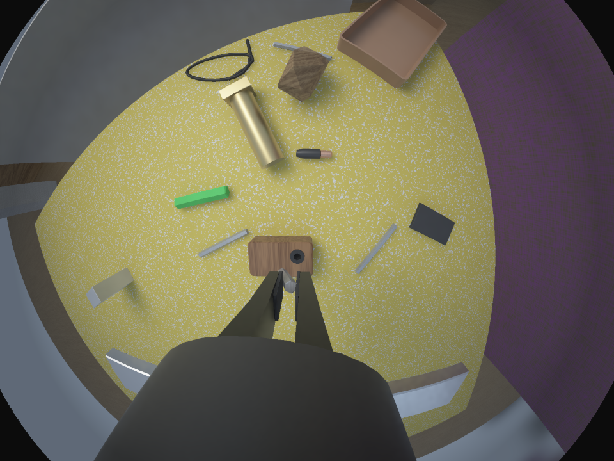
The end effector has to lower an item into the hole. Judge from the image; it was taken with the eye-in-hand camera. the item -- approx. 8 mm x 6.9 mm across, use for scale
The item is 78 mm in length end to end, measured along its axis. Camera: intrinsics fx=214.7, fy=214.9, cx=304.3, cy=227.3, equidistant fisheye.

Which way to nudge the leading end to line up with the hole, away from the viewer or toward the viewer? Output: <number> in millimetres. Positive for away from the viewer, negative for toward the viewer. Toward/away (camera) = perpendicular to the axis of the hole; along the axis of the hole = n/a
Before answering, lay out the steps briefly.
Leading end at x=282, y=272, hole at x=297, y=256
Gap along the axis ≈ 36.1 mm
Pushed straight in, it lands at x=285, y=258
Its miss has a component of 4.1 px away from the viewer
Scale that way ≈ 0.86 px/mm
Offset = 4.1 / 0.86 = 4.8 mm
=> -4.8
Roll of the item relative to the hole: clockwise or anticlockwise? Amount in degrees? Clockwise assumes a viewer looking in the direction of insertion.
Can't tell exactly from this view: probably between 15° clockwise and 19° anticlockwise. I'd look again from closer, or from another side.
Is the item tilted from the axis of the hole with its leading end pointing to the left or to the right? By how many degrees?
7° left
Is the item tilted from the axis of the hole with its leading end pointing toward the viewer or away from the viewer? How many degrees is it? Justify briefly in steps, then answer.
Leading end at x=282, y=272
50 mm back along its center line: x=286, y=280
If it were straight, that would be at x=275, y=299
The difference has a component of 18.9 px toward the viewer
At about 1.22 px/mm, that's 18.9 / 1.22 = 15.5 mm
Its rear end leans asin(15.5 / 50) = 18° that way, so its leading end points away from the viewer
=> 18° away
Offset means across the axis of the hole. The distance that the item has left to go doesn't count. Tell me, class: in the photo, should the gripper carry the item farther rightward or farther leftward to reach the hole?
It should carry it farther rightward.
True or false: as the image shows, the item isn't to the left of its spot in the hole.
False
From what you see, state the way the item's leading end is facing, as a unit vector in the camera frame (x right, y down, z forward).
[-0.17, 0.09, 0.98]
